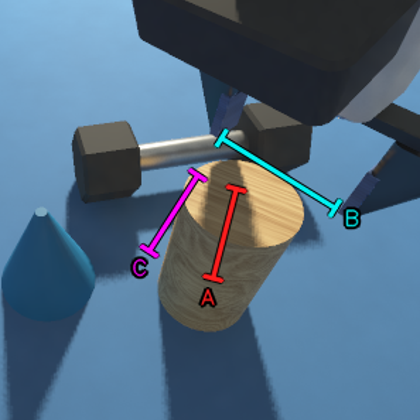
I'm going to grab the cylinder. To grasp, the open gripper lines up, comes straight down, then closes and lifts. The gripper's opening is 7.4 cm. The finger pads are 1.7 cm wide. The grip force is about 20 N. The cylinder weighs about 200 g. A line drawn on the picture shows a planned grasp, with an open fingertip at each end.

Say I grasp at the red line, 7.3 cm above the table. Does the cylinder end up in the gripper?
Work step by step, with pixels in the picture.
Open fingertips: [213, 278] and [236, 188]
Way in: clear.
The fingers overlap it by 3.0 cm from their tips.
Width at the pads: 6.3 cm
Once gripped, the pads press on it head-on.
Weight: about 200 g
Center of mass: [218, 252], 0.2 cm horizontally from the middle of where it's gripped
The pads can hold that.
Answer: Yes
